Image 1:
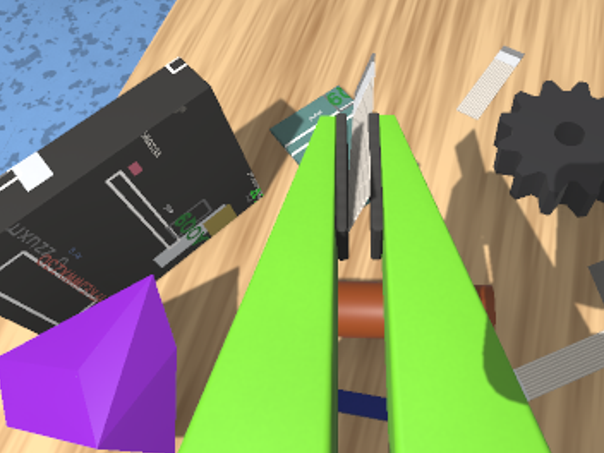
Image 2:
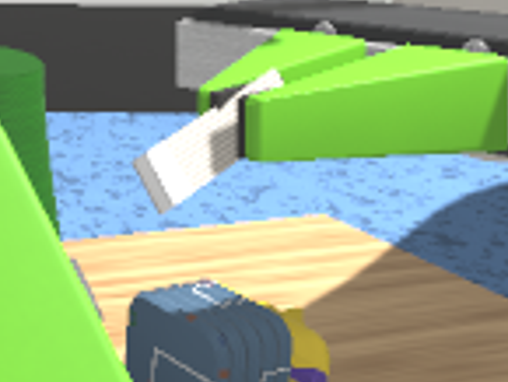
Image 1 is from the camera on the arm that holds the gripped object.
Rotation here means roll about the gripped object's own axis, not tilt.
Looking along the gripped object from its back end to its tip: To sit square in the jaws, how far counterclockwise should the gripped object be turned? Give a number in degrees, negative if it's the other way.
22
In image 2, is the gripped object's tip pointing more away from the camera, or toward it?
Toward
